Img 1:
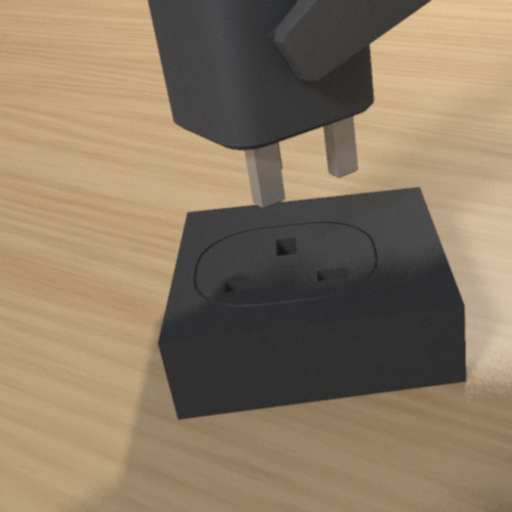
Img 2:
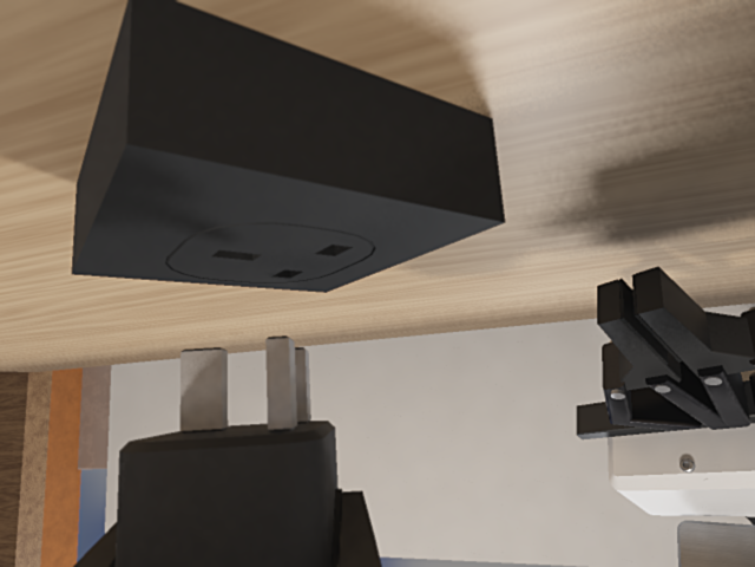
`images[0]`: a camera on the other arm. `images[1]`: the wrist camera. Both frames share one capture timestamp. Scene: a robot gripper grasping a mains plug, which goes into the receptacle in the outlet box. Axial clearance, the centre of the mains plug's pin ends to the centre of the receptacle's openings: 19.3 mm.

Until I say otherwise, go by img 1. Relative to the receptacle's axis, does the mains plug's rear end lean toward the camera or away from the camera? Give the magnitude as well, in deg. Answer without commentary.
0.0°
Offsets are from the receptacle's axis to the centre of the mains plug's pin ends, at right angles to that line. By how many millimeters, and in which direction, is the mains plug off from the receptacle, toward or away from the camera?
7 mm away from the camera
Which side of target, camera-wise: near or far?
Far.
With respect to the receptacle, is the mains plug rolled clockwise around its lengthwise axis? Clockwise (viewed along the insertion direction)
no
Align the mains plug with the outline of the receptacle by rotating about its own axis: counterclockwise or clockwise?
clockwise
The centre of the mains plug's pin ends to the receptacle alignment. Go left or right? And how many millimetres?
left, 3 mm
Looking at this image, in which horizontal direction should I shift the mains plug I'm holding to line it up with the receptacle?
To the left.
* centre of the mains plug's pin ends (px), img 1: [284, 177]
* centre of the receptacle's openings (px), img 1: [286, 260]
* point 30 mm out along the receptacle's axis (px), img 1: [269, 147]
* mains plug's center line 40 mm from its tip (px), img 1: [260, 9]
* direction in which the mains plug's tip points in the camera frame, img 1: [0.05, 0.86, 0.51]
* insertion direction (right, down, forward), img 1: [0.05, 0.86, 0.51]
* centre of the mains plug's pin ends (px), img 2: [242, 346]
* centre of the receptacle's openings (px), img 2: [270, 259]
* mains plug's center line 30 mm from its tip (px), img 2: [244, 507]
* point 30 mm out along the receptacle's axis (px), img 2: [273, 400]
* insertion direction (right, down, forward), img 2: [-0.06, -0.98, 0.20]
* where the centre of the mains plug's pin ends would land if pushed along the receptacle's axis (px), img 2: [241, 252]
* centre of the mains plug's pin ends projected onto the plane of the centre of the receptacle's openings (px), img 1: [294, 245]
